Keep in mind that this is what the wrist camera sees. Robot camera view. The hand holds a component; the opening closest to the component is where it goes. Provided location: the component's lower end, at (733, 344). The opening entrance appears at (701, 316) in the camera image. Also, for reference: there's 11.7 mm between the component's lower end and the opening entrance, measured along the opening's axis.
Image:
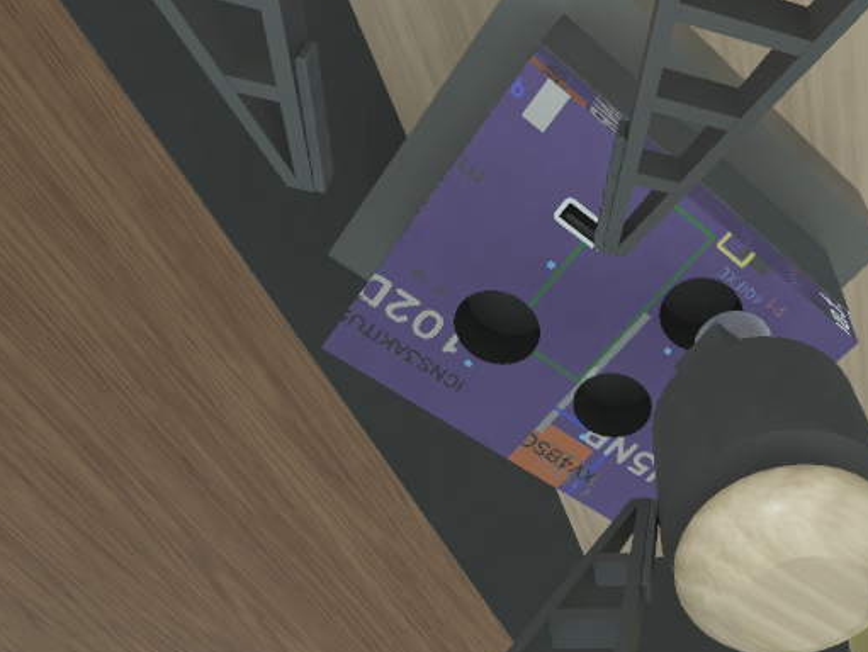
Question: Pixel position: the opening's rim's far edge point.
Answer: (704, 352)
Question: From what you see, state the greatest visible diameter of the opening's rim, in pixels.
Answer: 84 px
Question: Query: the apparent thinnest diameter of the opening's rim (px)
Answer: 74 px
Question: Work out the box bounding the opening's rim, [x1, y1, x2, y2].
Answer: [659, 277, 743, 352]
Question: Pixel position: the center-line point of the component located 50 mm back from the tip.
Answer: (764, 462)
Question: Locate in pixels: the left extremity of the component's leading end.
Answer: (695, 348)
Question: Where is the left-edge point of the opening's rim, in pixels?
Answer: (659, 319)
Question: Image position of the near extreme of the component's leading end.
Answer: (730, 311)
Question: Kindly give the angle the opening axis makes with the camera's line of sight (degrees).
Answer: 28°
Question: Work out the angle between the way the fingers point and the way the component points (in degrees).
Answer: 7°
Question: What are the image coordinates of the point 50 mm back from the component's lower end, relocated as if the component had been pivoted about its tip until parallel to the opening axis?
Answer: (745, 464)
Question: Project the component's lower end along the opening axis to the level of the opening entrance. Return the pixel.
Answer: (730, 323)
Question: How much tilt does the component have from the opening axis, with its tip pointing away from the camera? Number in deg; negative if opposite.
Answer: 0
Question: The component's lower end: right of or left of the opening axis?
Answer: Right
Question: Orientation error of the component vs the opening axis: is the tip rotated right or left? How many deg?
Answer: Left, 5°
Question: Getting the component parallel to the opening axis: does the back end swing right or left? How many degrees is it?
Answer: Left, 5°
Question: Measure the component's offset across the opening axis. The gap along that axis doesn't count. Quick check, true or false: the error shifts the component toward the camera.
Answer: False
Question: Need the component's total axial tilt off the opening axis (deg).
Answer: 5°
